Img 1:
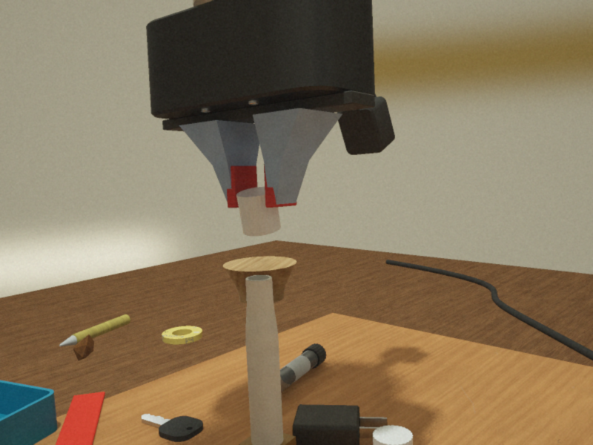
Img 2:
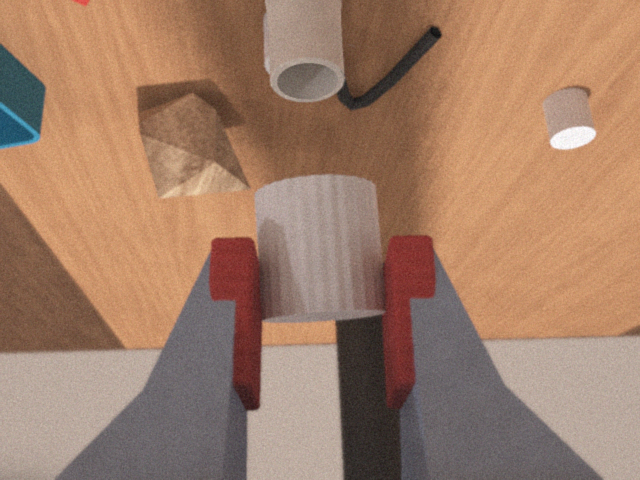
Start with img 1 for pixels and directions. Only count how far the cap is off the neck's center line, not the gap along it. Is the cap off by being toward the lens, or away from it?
Away from the lens, 3.3 mm.

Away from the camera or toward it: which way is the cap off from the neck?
away

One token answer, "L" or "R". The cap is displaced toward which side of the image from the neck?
R

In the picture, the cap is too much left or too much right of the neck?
Too much right

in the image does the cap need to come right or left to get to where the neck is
left

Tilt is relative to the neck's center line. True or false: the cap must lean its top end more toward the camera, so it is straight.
False

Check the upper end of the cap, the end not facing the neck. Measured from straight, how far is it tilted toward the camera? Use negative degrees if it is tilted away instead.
9°

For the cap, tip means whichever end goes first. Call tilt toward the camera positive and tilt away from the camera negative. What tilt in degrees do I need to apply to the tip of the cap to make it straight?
+9°

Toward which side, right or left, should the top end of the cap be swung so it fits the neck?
right

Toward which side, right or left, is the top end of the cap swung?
left
